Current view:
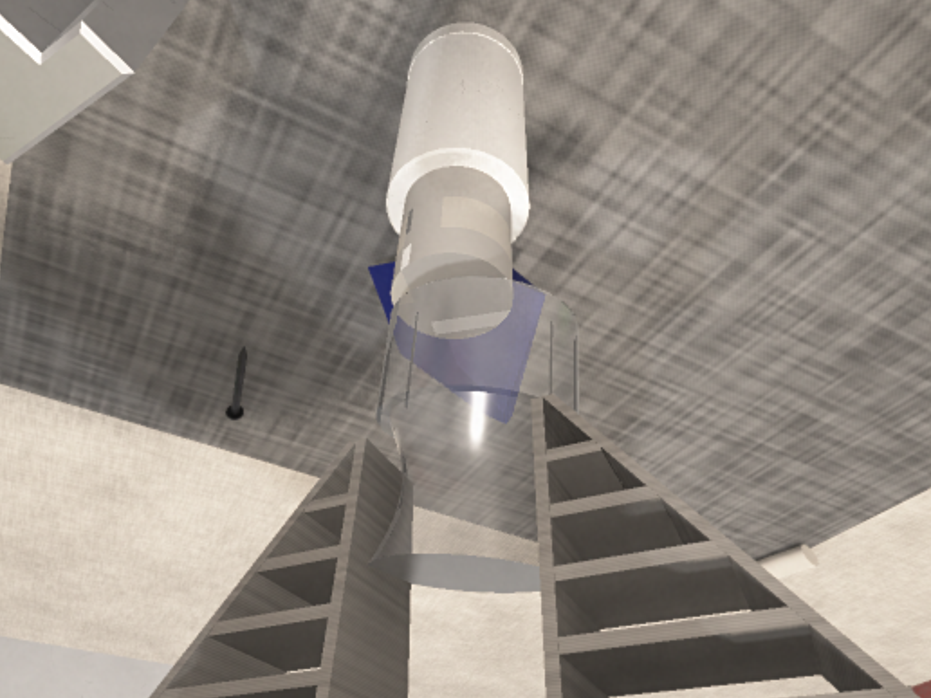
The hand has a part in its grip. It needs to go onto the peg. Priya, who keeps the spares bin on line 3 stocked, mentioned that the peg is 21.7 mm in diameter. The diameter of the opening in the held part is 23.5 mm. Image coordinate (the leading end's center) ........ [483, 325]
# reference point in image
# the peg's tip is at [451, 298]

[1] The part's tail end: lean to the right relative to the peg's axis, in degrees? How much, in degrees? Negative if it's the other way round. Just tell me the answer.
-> -2

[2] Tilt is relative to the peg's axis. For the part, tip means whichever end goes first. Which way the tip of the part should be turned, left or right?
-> It should be turned to the left.

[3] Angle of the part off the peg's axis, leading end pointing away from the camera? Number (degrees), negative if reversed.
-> -14

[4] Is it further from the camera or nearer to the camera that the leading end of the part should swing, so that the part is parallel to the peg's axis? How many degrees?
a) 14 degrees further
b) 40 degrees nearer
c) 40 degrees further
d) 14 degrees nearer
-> a
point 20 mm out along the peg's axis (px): [446, 388]
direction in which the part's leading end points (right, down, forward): [0.07, -0.85, 0.53]
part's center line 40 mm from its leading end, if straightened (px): [480, 550]
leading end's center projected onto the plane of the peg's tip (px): [484, 299]
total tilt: 14 degrees
